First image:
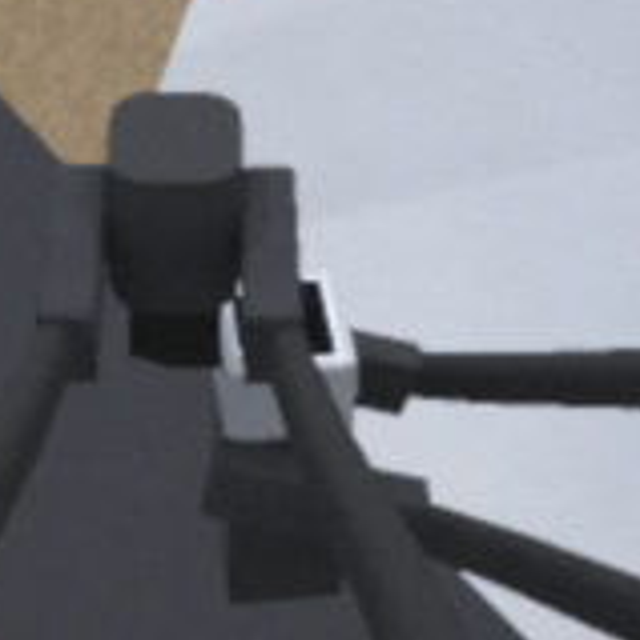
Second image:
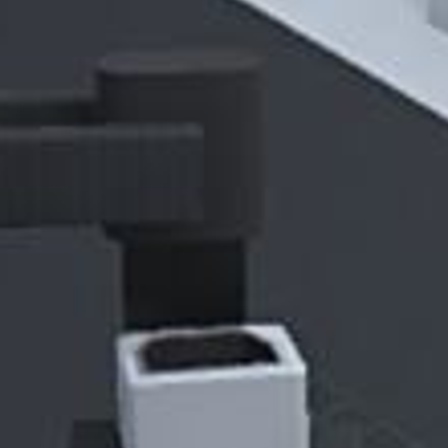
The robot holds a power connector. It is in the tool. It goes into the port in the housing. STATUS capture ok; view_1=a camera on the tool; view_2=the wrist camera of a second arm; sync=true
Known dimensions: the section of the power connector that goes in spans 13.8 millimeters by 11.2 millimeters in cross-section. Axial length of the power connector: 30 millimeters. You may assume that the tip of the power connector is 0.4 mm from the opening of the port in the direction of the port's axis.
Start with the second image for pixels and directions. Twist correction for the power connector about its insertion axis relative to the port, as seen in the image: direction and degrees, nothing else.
counterclockwise 6°
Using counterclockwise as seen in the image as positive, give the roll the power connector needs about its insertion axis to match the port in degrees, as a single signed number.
6
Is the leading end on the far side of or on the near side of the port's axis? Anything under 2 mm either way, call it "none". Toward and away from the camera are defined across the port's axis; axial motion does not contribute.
Far side
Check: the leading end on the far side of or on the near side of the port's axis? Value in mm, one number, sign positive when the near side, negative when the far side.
-13
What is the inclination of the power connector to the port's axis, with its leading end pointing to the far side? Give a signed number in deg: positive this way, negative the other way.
1
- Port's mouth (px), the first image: (281, 320)
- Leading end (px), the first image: (176, 331)
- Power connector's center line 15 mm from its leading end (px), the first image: (175, 236)
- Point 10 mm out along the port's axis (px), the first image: (282, 259)
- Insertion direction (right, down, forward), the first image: [-0.02, 0.79, 0.61]
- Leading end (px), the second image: (185, 313)
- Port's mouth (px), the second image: (207, 351)
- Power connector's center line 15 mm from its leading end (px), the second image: (182, 188)
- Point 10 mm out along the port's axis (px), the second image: (204, 262)
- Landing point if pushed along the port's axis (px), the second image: (185, 316)
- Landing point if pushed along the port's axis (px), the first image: (176, 333)
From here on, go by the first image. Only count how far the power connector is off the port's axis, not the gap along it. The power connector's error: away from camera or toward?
Toward the camera.
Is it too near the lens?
Yes
